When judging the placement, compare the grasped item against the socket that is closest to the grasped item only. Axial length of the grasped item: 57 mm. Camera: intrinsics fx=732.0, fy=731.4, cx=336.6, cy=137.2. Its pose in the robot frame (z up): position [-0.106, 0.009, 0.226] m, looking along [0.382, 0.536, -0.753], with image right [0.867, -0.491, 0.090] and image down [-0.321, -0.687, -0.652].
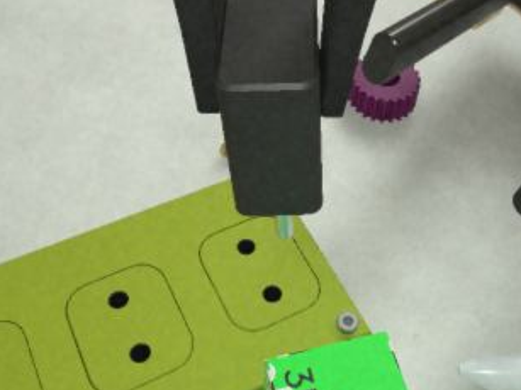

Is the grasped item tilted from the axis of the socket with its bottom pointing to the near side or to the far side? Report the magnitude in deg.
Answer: 4 degrees to the near side

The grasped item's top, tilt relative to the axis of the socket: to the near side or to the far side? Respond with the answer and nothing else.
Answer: Far side

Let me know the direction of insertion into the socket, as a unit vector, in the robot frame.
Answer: [0.00, 0.00, -1.00]

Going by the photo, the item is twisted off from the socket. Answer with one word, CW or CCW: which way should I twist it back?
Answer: CCW

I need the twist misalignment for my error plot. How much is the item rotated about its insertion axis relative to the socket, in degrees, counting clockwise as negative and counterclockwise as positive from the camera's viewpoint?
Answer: -28°

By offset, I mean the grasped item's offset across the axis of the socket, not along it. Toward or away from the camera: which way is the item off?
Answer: Toward the camera

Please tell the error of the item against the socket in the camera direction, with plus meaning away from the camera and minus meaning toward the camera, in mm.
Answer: -9.8 mm

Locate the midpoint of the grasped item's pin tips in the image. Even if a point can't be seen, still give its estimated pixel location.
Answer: [284, 203]

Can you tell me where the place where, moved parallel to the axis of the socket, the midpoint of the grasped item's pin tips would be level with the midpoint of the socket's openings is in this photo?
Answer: [278, 298]

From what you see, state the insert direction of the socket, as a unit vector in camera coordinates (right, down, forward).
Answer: [-0.09, 0.65, 0.75]

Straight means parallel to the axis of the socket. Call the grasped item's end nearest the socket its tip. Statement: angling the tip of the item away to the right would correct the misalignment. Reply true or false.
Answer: false

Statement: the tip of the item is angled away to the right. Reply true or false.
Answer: true

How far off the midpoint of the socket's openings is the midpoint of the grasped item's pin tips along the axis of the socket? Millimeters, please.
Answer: 49.9 mm

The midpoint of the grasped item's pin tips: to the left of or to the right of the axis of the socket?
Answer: Right

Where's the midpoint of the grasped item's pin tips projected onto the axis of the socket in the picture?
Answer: [260, 173]

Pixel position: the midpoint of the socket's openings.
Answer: [258, 269]

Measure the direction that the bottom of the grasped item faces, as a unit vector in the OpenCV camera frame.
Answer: [0.00, 0.70, 0.71]

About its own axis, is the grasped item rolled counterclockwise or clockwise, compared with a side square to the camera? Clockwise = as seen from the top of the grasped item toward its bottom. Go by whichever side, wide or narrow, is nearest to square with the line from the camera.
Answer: Clockwise

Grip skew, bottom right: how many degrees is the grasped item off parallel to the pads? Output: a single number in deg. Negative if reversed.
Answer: 5
